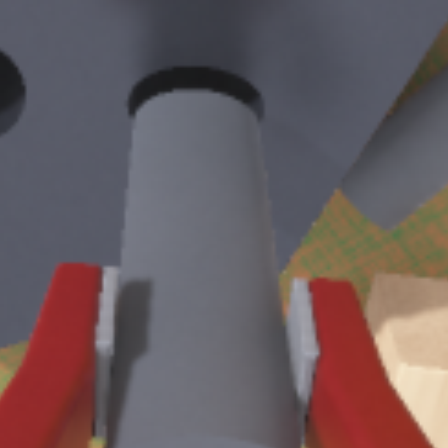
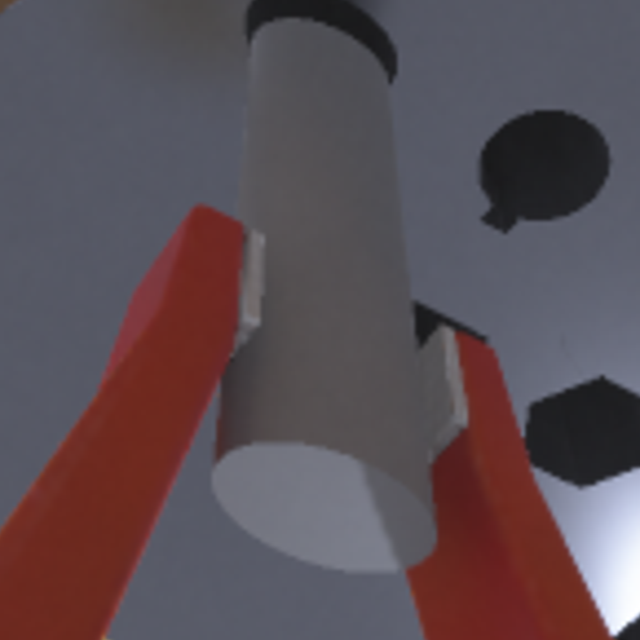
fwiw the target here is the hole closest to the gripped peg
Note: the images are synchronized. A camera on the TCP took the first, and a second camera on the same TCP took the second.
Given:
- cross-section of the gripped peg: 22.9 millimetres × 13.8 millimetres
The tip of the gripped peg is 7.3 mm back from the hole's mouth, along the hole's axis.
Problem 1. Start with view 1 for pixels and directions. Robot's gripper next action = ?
It's lined up and straight, so guide it straight in.
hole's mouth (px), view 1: [196, 107]
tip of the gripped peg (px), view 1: [196, 124]
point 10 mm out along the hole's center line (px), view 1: [196, 132]
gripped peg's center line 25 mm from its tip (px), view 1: [198, 196]
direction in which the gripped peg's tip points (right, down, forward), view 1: [-0.01, -0.45, 0.89]
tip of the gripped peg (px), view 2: [321, 68]
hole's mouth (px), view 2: [321, 44]
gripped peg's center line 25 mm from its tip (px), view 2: [322, 158]
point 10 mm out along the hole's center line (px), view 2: [322, 75]
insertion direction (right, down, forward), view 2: [0.00, -0.48, 0.88]
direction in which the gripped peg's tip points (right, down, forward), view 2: [0.00, -0.48, 0.88]
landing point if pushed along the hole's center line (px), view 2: [320, 45]
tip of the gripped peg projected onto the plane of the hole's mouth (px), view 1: [196, 105]
